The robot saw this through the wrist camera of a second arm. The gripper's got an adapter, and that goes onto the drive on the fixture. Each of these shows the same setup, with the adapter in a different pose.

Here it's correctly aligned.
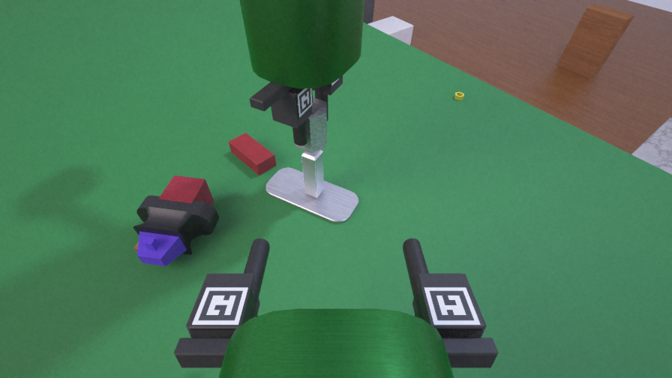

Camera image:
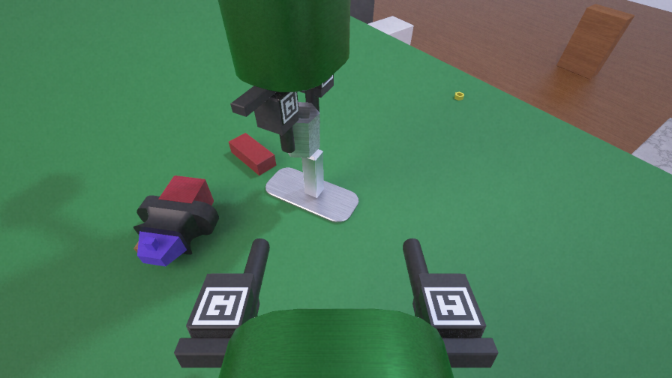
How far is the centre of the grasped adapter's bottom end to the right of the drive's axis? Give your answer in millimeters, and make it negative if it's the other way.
-7.6

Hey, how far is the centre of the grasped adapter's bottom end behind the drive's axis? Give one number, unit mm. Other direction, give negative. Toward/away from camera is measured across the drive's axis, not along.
-8.5

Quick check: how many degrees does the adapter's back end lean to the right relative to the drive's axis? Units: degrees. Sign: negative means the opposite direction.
+1.5

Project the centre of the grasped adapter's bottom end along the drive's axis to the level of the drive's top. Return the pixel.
[302, 159]

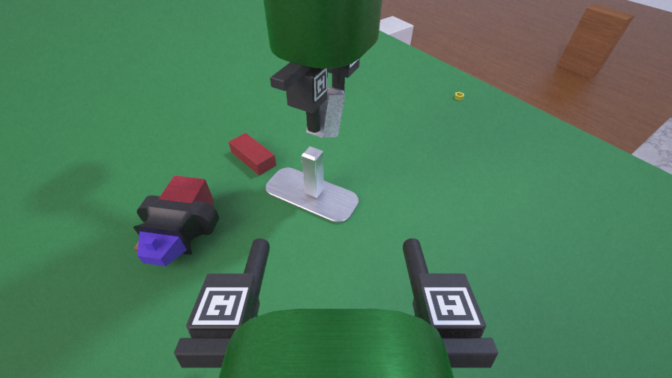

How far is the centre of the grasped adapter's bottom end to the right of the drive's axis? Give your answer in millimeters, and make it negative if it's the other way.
+7.9

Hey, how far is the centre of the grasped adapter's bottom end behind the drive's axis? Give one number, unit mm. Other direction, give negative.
+1.6

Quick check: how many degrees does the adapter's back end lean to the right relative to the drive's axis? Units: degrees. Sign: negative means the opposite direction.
+9.8

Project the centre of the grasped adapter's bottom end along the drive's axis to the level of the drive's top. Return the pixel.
[322, 149]

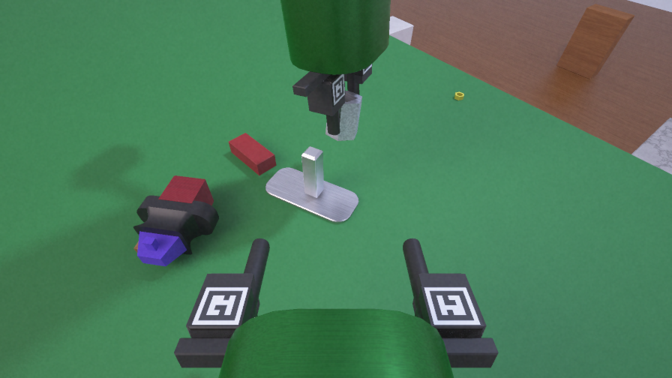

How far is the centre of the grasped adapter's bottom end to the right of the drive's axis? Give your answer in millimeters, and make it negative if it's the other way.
+23.1

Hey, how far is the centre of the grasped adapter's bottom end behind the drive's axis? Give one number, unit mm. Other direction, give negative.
+15.9

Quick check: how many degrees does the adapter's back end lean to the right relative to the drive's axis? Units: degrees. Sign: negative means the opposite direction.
+4.9

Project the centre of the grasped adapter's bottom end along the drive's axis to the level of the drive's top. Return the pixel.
[341, 138]

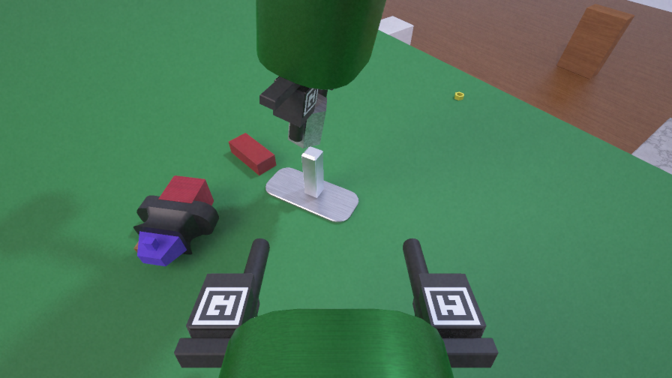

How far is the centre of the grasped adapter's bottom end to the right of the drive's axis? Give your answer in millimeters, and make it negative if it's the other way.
-4.8

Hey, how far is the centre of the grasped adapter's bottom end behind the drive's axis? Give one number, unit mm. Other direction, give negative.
-4.3

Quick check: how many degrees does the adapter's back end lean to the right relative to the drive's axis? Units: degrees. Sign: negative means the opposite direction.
+8.7

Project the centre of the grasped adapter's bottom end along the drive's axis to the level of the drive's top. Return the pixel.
[306, 155]

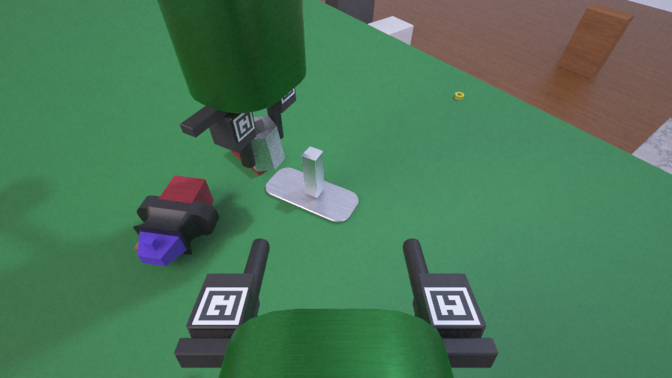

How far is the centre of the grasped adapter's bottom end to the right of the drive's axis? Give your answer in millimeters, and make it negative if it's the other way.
-33.9

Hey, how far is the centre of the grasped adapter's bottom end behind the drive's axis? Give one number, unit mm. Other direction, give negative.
-8.3

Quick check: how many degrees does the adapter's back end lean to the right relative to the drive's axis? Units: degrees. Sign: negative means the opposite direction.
-5.0

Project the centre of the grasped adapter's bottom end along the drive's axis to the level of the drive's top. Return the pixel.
[268, 163]

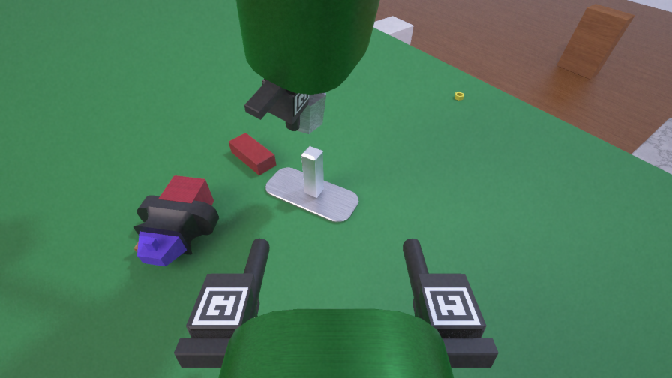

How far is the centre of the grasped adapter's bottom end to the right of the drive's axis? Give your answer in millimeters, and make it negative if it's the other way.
-4.2

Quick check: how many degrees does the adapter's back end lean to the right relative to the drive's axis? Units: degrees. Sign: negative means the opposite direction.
+4.4

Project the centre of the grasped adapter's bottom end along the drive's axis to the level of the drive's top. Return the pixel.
[306, 151]

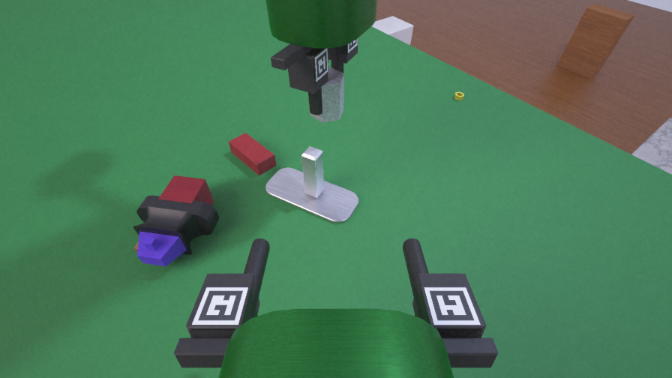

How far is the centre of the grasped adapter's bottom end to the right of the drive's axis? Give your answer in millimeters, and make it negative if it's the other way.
+12.2

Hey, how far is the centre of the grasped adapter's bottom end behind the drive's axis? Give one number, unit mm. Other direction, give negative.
+19.9

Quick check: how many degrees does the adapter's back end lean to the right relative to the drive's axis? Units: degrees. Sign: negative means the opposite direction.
-0.5

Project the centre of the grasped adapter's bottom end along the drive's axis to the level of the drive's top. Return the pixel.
[327, 135]
